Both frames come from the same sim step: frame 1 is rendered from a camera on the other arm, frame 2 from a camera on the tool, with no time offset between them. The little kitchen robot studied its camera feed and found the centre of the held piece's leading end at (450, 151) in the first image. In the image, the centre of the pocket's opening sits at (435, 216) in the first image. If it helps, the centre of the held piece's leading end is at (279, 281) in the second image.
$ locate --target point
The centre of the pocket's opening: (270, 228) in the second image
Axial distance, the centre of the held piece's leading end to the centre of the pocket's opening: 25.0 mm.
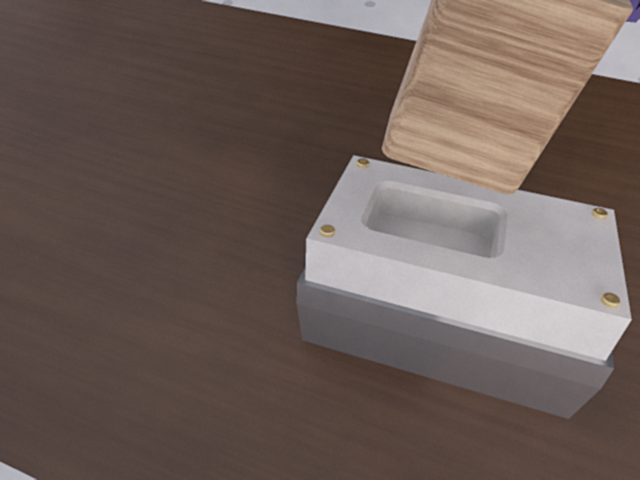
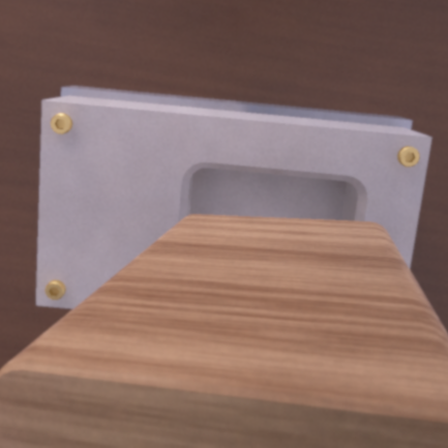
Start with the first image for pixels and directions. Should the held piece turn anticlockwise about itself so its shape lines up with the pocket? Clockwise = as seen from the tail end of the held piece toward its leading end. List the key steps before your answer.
Across its leading end, its midline runs from (387, 132) to (513, 171)
Matched to the pocket, that would run from (388, 128) to (512, 175)
So it's rolled about 6° anticlockwise
Answer: No

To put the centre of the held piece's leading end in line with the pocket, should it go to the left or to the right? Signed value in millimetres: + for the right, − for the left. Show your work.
Leading end at (450, 151), pocket at (435, 216)
Gap along the axis ≈ 25.0 mm
Pushed straight in, it lands at (436, 211)
Its miss has a component of 0.2 px to the right
Scale that way ≈ 2.83 px/mm
Offset = 0.2 / 2.83 = 0.1 mm
Answer: -0.1

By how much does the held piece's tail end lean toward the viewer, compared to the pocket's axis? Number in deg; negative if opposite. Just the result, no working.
4

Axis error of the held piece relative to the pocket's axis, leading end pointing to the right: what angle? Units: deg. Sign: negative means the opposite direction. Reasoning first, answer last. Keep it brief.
Leading end at (450, 151)
30 mm back along its center line: (489, 71)
If it were straight, that would be at (470, 63)
The difference has a component of 20.1 px to the right
At about 3.51 px/mm, that's 20.1 / 3.51 = 5.7 mm
Its tail end leans asin(5.7 / 30) = 11° that way, so its leading end points to the left
Answer: -11

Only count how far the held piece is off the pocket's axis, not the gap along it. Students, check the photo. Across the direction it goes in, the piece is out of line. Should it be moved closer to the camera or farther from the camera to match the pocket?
Closer
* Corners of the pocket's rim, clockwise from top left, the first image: (383, 181), (502, 207), (497, 256), (363, 224)
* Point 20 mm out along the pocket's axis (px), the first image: (446, 168)
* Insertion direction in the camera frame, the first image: [-0.04, 0.77, 0.64]
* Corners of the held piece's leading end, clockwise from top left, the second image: (180, 215), (387, 224), (385, 352), (182, 332)
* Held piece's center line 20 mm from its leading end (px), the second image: (269, 325)
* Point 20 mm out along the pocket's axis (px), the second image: (278, 259)
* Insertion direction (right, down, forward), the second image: [0.02, -0.16, 0.99]
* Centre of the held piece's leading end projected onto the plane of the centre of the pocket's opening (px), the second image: (269, 237)

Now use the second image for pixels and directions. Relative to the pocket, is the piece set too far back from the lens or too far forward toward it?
Too far back from the lens, 2.6 mm.

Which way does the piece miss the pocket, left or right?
left

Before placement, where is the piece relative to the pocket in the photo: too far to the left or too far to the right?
It's too far to the left.
